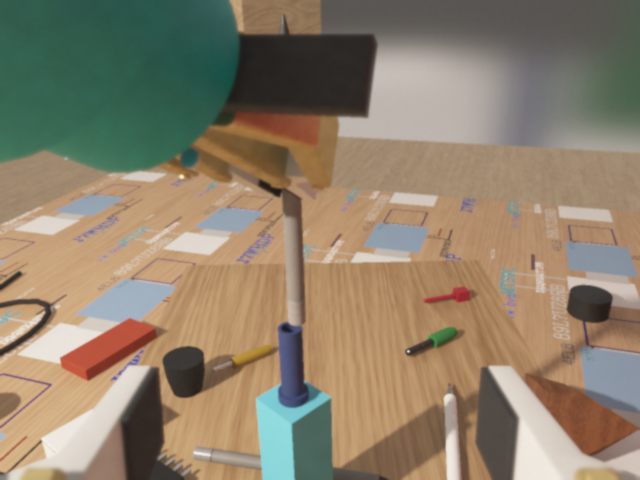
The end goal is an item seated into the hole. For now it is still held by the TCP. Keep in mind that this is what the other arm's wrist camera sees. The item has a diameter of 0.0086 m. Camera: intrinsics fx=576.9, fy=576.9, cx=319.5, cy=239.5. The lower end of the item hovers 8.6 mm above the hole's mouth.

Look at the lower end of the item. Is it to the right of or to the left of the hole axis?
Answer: right
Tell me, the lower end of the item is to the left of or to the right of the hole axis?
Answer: right
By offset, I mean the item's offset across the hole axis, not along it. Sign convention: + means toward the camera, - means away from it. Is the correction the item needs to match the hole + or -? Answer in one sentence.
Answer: The correction is -.
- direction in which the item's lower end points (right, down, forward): [0.02, 0.92, 0.40]
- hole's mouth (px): (289, 327)
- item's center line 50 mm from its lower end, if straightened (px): (292, 227)
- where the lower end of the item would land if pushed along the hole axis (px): (298, 337)
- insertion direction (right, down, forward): [0.02, 0.92, 0.40]
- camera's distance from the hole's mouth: 29.5 cm
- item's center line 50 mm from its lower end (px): (293, 227)
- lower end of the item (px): (297, 322)
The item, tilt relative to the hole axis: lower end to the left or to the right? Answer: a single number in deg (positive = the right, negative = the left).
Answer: 0.0
